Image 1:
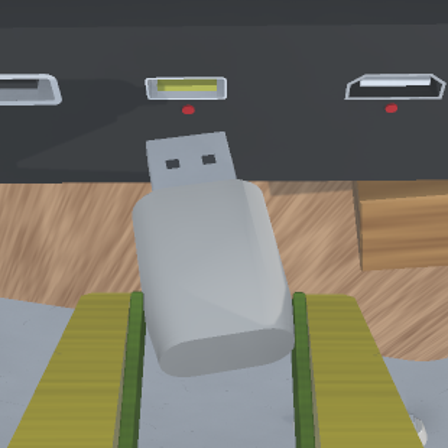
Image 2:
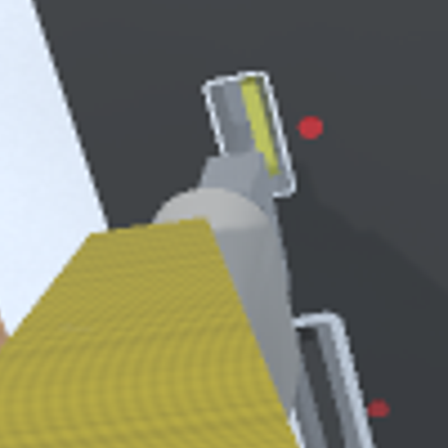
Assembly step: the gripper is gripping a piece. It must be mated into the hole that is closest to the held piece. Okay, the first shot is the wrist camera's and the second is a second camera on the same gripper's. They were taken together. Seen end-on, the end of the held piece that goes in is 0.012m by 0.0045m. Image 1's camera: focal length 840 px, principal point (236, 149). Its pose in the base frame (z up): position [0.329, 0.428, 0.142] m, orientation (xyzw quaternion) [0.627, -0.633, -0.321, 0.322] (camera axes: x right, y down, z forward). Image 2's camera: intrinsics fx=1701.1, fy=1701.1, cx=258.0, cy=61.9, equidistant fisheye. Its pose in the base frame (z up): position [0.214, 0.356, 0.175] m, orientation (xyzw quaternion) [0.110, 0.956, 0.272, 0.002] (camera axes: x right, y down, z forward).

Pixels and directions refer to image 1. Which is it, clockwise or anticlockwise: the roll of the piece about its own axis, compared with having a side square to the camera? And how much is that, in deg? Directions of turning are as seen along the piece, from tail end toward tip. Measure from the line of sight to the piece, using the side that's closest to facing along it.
clockwise, 6°
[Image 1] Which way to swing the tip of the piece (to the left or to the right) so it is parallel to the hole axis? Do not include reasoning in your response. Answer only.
right
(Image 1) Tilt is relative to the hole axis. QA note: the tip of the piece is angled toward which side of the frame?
Left
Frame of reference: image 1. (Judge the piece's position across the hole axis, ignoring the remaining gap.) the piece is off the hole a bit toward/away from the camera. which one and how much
toward, 0.6 mm
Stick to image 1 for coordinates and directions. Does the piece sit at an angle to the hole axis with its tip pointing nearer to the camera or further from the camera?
further
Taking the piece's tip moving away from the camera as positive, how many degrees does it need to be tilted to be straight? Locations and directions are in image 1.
-10°
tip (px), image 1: (185, 145)
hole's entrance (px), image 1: (186, 88)
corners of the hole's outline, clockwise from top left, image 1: (146, 79), (224, 78), (224, 97), (149, 98)
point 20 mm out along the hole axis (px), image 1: (182, 193)
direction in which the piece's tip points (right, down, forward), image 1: [-0.18, -0.70, 0.69]
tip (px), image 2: (250, 220)
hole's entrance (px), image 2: (250, 138)
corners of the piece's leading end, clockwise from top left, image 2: (207, 155), (264, 149), (290, 283), (236, 288)
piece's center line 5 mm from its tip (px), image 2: (241, 251)
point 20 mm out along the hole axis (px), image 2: (264, 286)
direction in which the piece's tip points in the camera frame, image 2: [0.13, -0.39, 0.91]
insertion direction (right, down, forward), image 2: [-0.06, -0.52, 0.85]
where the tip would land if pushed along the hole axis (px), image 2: (242, 137)
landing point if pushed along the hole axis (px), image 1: (188, 86)
